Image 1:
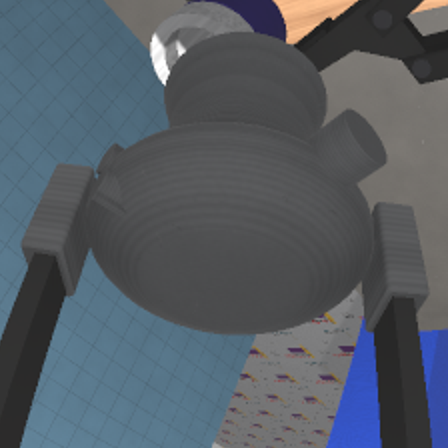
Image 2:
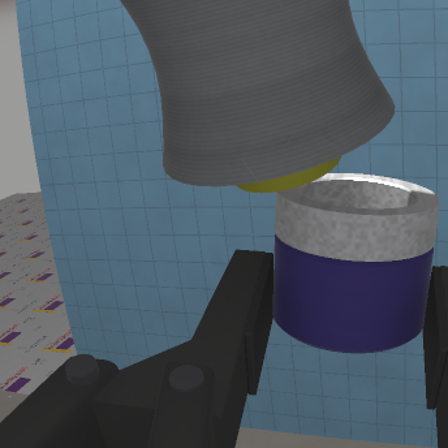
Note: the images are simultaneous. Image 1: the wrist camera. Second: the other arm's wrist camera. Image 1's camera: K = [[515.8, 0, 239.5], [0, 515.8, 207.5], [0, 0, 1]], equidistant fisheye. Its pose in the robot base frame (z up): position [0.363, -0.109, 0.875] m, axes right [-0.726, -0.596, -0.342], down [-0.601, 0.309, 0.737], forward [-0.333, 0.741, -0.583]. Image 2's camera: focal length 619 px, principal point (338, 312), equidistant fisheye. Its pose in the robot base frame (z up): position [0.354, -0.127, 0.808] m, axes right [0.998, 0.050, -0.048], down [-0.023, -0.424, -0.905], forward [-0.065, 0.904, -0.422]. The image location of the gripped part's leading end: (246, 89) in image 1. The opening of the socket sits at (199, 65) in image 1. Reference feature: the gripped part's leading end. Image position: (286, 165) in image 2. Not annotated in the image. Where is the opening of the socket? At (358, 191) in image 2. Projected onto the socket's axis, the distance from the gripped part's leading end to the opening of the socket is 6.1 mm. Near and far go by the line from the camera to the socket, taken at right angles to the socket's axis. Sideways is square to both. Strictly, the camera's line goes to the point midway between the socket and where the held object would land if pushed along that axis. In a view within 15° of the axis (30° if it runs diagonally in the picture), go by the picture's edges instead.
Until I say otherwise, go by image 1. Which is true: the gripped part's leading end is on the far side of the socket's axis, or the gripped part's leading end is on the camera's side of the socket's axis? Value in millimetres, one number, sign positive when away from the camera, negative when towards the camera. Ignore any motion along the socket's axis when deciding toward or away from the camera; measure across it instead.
-9.7
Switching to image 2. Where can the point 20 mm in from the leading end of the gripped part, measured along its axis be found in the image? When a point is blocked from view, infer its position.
(252, 39)
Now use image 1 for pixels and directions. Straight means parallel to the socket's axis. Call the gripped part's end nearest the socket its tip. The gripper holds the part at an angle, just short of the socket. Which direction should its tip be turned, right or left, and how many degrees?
Right, 16 degrees
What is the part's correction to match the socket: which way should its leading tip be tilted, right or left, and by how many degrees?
Right, 16 degrees
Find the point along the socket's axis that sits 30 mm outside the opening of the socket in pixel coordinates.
(129, 136)
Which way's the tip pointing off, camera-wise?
Away from the camera.
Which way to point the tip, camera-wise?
Toward the camera.
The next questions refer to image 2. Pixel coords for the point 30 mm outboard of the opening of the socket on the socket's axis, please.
(372, 13)
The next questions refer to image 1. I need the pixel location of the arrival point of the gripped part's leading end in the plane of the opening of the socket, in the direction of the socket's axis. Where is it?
(257, 76)
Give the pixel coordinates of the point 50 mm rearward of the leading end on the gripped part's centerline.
(224, 270)
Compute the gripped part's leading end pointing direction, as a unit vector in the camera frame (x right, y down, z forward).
[0.08, -0.71, 0.70]
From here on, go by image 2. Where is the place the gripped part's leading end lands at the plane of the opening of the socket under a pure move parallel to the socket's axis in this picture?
(285, 203)
